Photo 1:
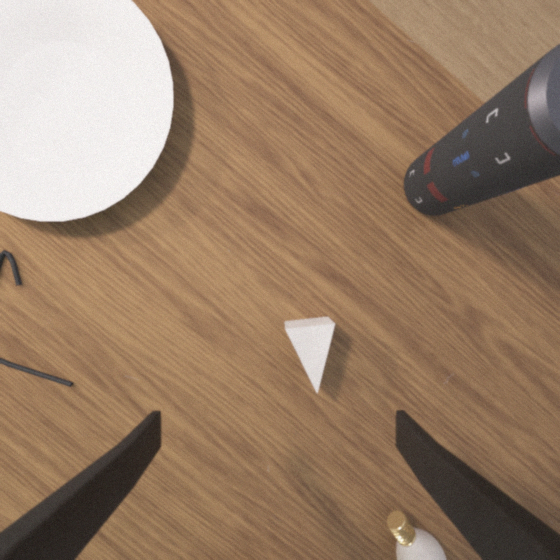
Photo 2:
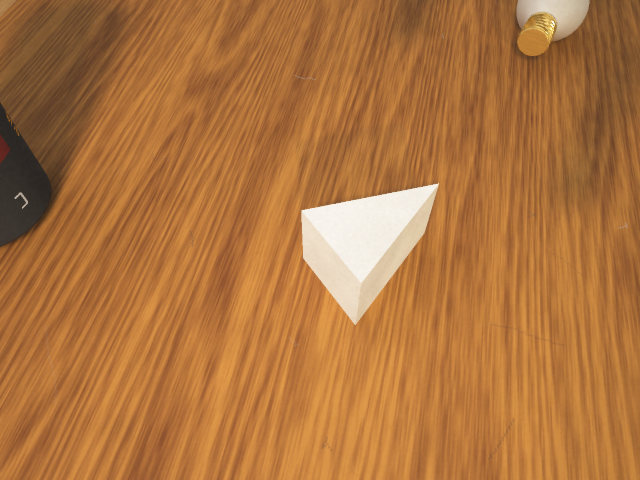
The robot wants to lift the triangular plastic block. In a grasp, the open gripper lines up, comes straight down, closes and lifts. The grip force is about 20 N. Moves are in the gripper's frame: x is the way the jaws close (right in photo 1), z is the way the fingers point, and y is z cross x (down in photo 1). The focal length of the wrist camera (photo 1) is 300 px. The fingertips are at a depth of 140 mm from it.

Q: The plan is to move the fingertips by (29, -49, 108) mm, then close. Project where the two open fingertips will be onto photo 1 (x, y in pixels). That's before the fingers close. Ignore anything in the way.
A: (248, 300) and (381, 300)

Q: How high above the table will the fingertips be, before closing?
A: 14 mm

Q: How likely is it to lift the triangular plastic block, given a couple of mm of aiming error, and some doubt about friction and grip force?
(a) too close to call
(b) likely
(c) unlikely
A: c

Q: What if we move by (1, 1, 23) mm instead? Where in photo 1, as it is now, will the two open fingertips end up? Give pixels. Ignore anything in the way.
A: (180, 407) and (381, 407)

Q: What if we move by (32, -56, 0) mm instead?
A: (229, 310) and (466, 310)

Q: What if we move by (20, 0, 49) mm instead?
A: (223, 387) and (397, 387)

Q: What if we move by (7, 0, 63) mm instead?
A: (208, 379) and (369, 379)
